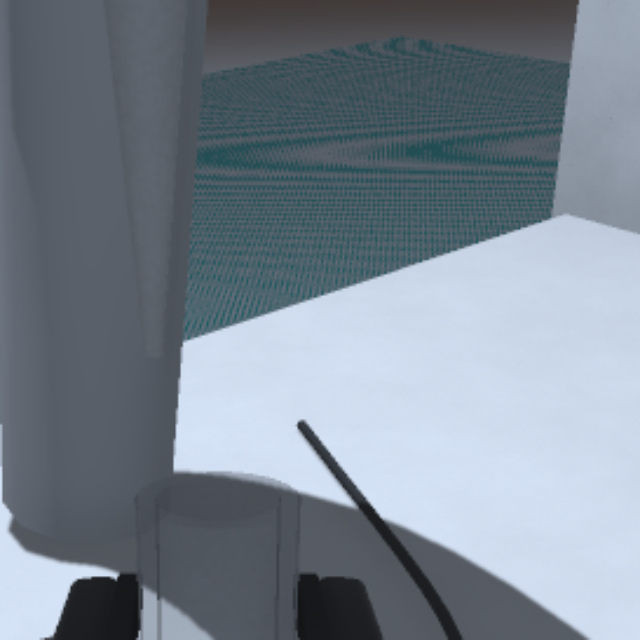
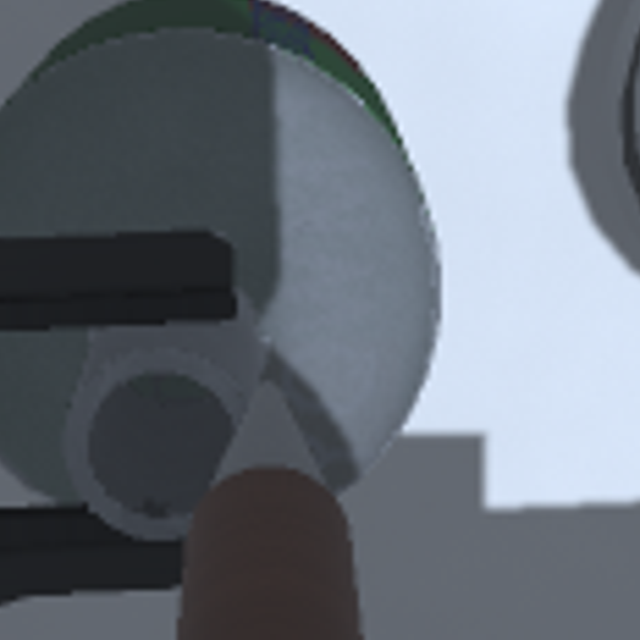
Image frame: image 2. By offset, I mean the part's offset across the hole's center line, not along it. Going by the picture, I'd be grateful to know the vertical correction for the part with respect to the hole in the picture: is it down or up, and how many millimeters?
Down, 6 mm
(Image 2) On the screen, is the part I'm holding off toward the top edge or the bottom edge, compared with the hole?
top
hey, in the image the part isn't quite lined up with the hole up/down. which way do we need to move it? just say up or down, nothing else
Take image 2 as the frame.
down
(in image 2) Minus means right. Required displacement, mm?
8 mm
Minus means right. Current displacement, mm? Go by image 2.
-8 mm
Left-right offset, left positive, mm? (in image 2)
-8 mm
